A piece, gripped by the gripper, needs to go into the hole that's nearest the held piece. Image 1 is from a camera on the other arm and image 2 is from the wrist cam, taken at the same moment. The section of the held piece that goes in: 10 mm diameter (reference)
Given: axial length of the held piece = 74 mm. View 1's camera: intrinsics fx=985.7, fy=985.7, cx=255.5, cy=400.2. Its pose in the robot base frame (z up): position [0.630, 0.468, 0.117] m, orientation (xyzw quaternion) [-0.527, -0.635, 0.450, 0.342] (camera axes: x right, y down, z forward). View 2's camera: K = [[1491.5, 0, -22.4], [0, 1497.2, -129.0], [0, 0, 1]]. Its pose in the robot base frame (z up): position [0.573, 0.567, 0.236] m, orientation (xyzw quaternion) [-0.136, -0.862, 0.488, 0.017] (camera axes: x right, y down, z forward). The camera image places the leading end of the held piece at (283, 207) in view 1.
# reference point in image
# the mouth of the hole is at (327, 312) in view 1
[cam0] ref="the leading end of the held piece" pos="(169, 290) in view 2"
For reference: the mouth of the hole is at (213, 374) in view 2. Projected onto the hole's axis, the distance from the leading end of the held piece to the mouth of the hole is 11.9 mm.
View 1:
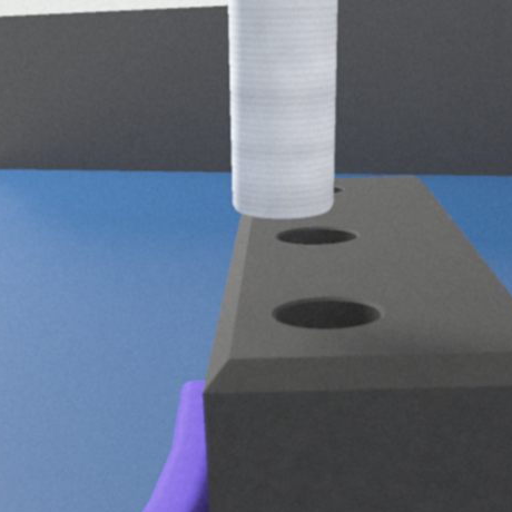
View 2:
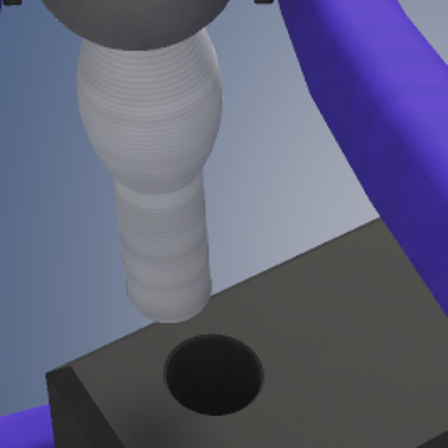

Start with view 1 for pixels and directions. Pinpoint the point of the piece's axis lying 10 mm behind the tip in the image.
(283, 103)

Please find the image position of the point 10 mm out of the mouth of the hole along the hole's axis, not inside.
(326, 218)

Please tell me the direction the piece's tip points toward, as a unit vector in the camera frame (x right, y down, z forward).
[0.01, 0.91, 0.41]

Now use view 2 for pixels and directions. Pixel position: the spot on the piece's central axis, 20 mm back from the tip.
(157, 170)

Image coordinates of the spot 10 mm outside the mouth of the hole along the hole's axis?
(210, 316)

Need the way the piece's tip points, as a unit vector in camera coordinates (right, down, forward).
[0.14, 0.82, 0.56]

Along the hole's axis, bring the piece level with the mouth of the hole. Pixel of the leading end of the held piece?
(173, 358)

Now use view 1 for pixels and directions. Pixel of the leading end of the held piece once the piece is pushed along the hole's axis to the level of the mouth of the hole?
(286, 321)

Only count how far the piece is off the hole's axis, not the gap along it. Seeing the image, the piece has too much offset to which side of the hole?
The left

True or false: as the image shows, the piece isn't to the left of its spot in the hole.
False

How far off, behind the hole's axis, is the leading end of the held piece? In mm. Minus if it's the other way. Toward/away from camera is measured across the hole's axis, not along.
-3

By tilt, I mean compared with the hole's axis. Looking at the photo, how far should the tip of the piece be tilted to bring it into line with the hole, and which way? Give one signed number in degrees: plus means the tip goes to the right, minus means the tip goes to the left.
2°

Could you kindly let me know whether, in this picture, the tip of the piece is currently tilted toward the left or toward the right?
The tip is tilted toward the left.

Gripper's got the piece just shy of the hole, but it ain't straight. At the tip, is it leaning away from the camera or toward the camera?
Away

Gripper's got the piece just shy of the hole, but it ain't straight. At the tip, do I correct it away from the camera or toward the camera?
Toward
